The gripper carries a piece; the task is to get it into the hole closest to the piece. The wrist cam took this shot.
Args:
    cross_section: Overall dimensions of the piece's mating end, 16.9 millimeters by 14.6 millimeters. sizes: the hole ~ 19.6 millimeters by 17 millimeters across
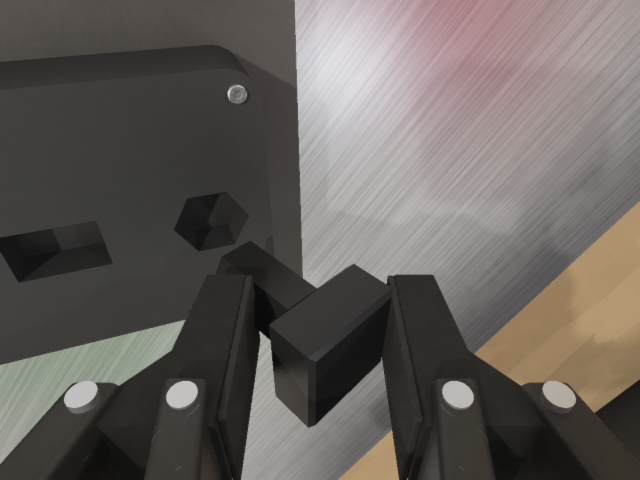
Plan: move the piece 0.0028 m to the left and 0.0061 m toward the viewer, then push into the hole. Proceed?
No. Swing the piece's back end 26° to the left and 4° toward the viewer, pivoting on its tip. Then make that move, and guide it straight in.

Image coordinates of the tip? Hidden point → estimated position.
[237, 269]

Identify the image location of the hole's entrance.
[212, 222]

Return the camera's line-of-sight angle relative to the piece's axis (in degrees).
51

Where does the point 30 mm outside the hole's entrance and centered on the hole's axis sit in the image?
[233, 301]

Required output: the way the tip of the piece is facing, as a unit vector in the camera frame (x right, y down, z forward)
[-0.72, -0.45, 0.53]

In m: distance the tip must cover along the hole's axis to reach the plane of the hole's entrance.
0.0135 m

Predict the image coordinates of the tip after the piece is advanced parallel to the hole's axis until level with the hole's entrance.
[227, 237]
